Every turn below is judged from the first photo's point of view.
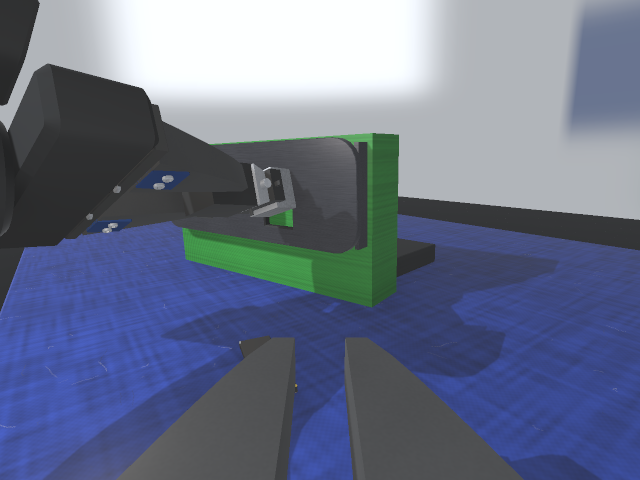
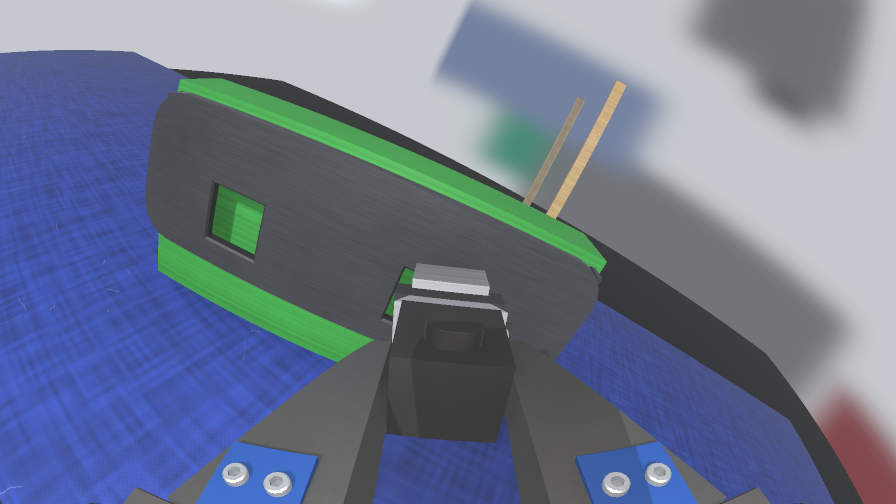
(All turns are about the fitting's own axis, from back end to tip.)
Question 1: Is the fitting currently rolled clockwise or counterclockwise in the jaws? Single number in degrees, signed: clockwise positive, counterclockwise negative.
7

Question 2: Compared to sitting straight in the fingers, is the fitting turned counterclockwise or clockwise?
Clockwise

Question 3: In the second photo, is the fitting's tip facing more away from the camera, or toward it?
Away
